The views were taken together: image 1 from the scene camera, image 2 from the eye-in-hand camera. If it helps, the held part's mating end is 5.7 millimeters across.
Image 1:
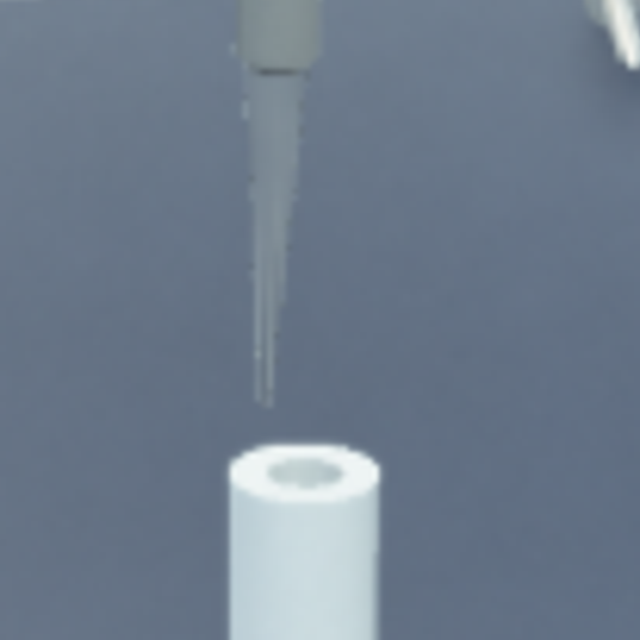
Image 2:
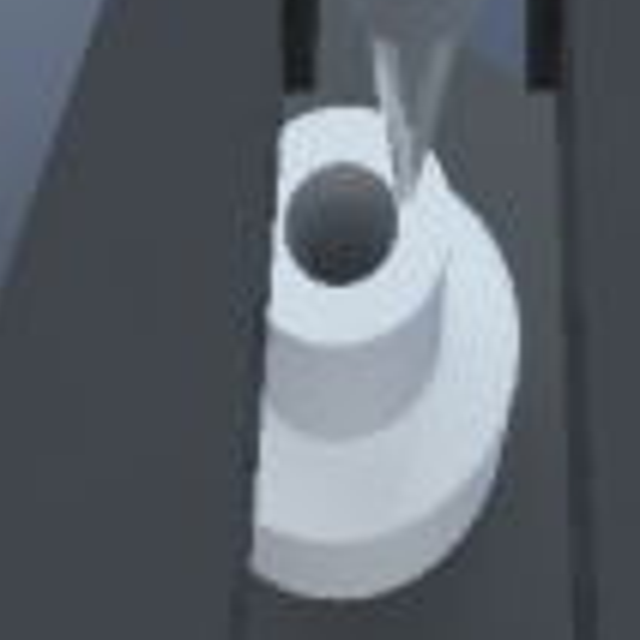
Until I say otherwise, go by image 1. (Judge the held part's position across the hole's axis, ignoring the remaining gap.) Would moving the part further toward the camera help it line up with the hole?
No

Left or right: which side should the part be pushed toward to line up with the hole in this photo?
right

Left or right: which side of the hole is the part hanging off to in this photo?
left

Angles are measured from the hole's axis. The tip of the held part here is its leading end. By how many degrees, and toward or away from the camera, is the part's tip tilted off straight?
5 degrees, away from the camera.
